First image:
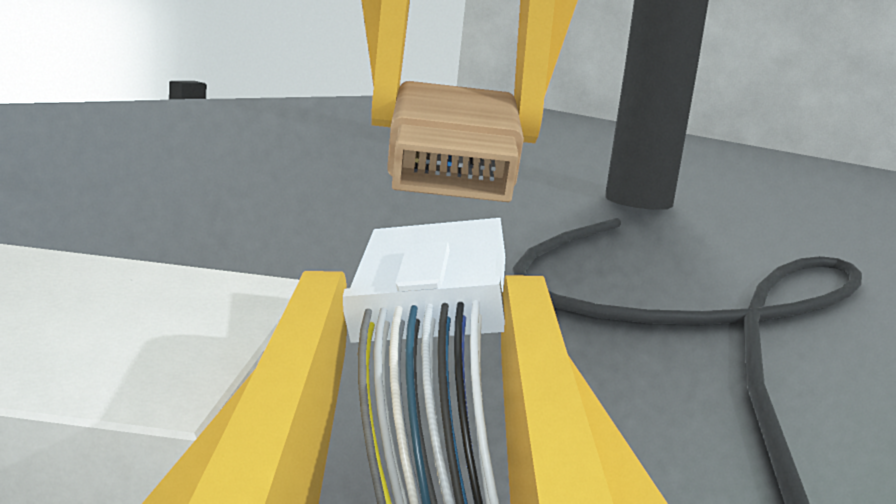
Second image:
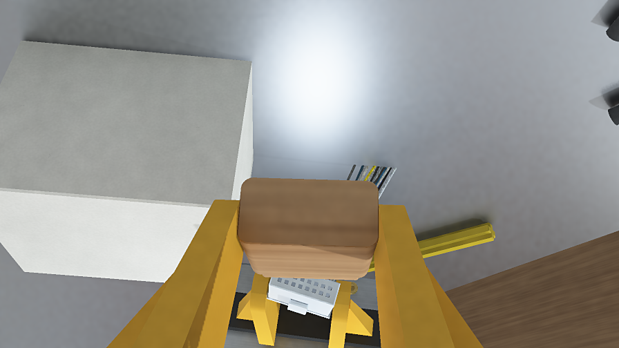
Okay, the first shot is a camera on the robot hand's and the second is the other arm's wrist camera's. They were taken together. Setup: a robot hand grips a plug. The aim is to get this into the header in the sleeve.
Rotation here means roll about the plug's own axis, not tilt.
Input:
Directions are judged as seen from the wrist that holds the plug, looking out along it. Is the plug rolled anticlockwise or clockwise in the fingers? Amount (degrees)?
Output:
9 degrees anticlockwise
